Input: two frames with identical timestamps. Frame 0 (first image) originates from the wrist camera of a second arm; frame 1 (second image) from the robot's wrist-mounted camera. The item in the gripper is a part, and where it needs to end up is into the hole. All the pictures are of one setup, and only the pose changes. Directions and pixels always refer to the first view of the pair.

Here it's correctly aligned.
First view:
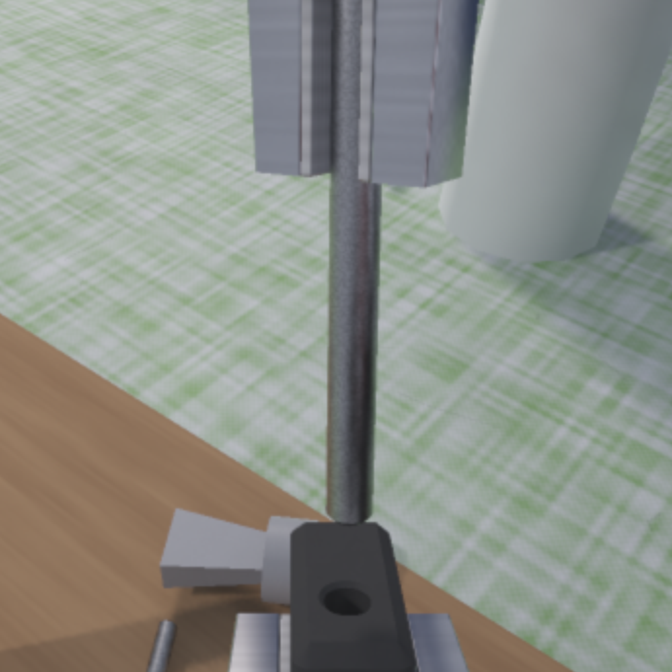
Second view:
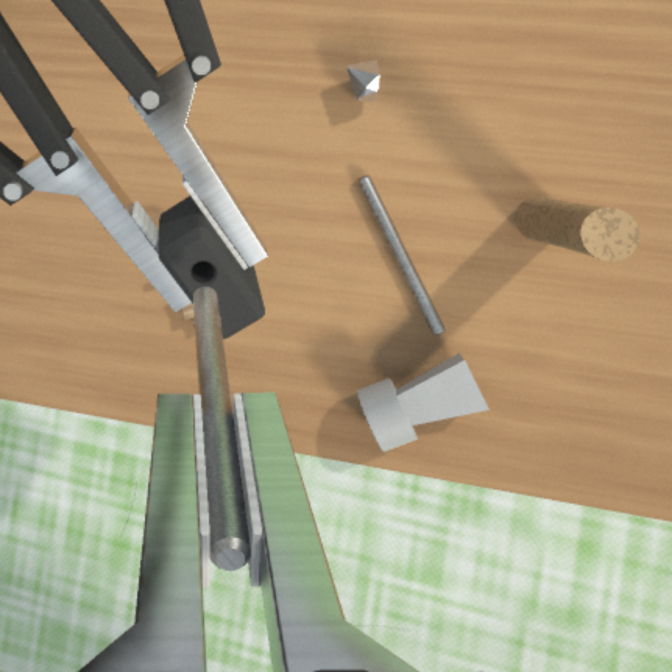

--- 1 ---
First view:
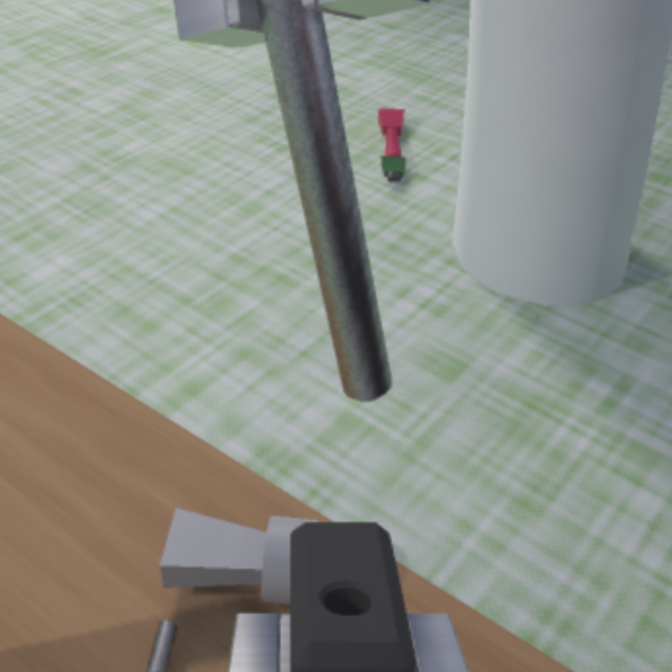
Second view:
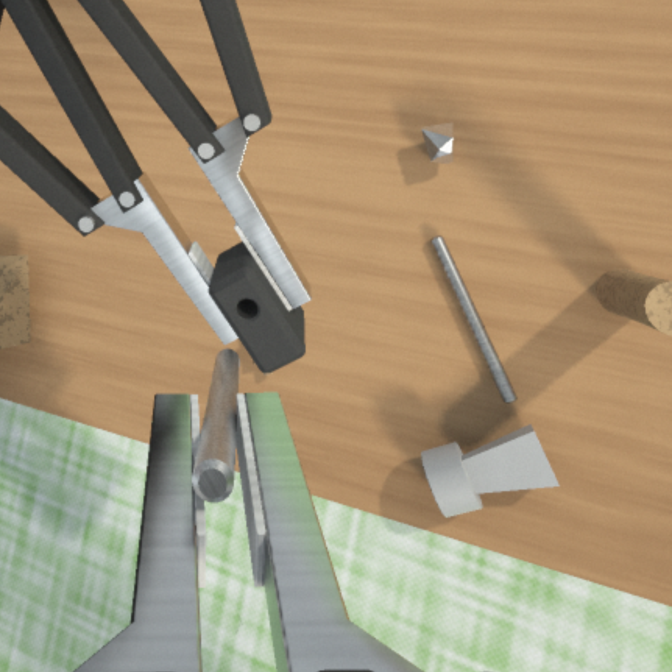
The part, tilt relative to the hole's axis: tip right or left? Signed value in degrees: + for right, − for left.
10.9
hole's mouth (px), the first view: [347, 597]
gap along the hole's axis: 28.7 mm

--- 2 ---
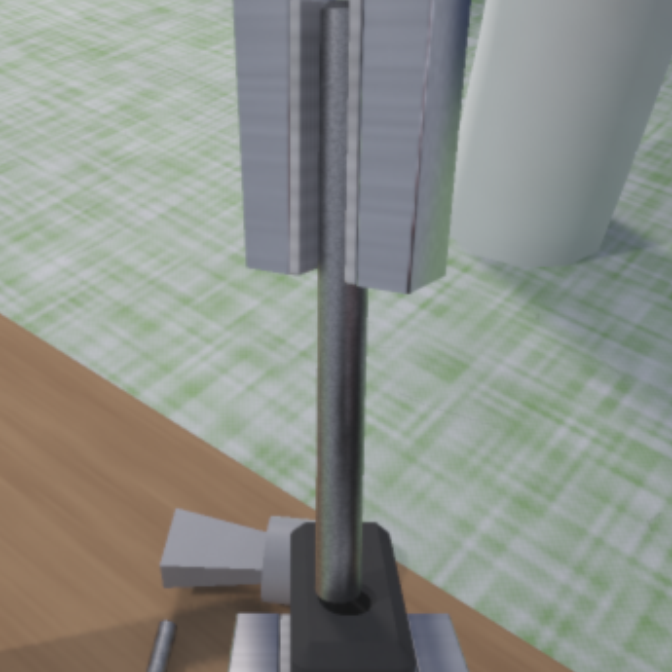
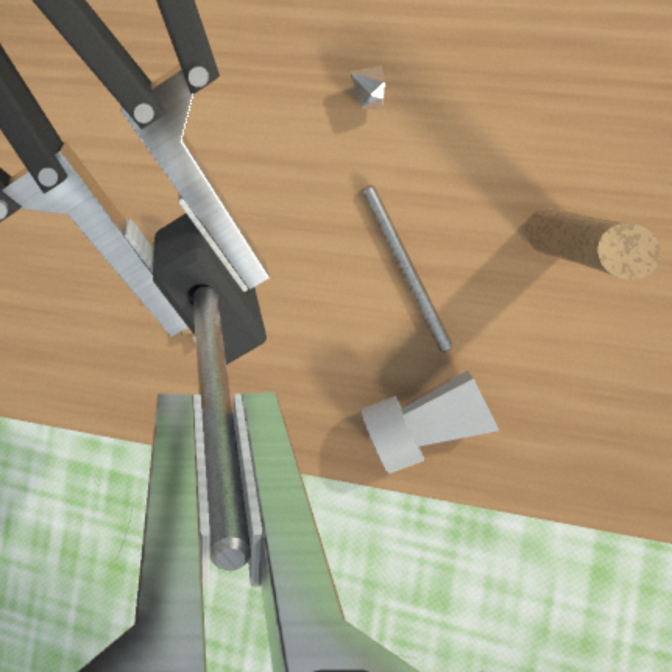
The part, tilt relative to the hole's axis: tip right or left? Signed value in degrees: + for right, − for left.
0.0
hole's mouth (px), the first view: [347, 597]
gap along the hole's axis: 0.1 mm

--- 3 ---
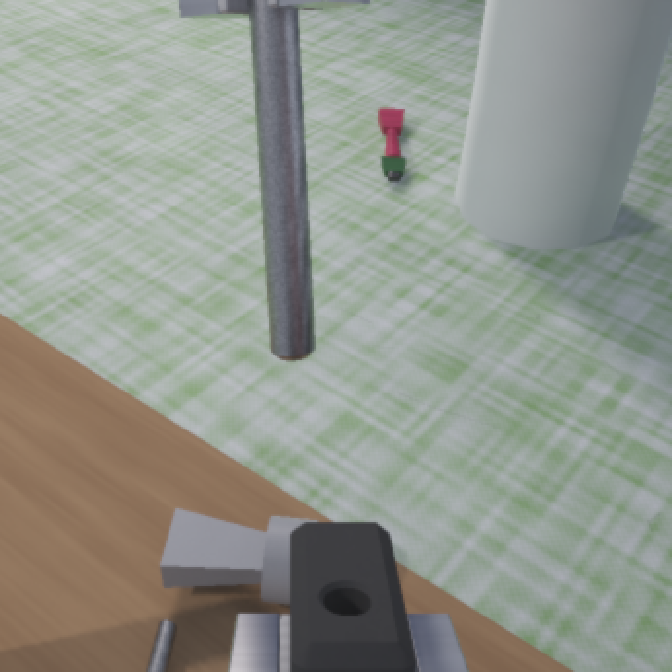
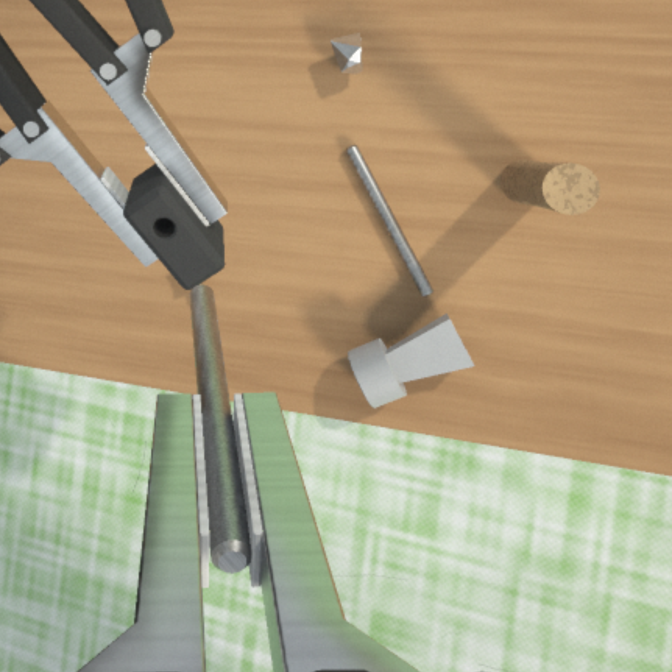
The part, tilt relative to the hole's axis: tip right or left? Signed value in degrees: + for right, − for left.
3.3
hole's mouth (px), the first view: [347, 597]
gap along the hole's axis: 29.1 mm

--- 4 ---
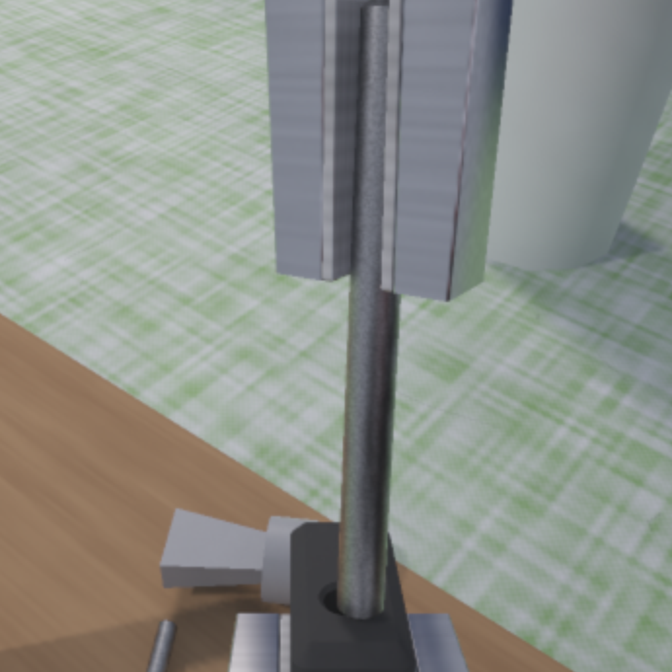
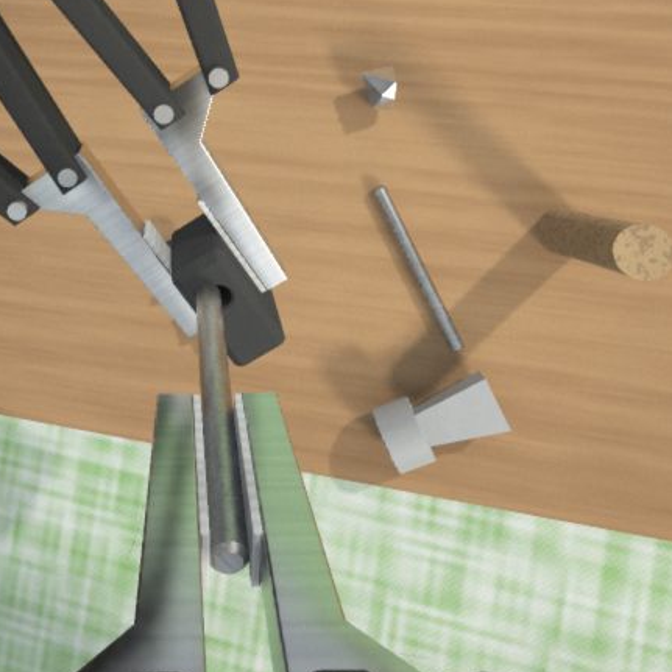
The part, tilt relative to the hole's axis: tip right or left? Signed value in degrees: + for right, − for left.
-1.2
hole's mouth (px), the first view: [347, 597]
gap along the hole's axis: 0.2 mm
